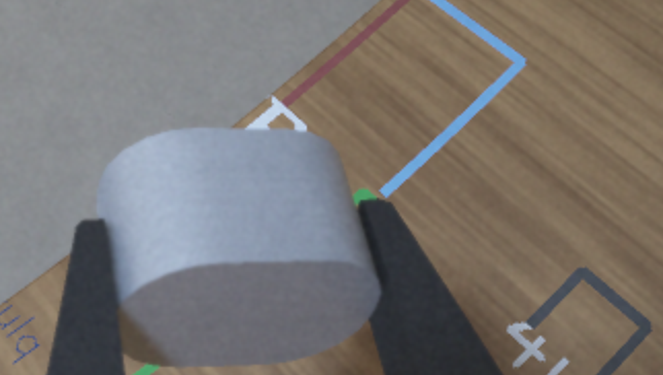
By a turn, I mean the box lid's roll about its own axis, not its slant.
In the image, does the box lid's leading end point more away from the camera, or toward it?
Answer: Away
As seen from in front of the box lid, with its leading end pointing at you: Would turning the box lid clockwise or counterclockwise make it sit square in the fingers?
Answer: Clockwise
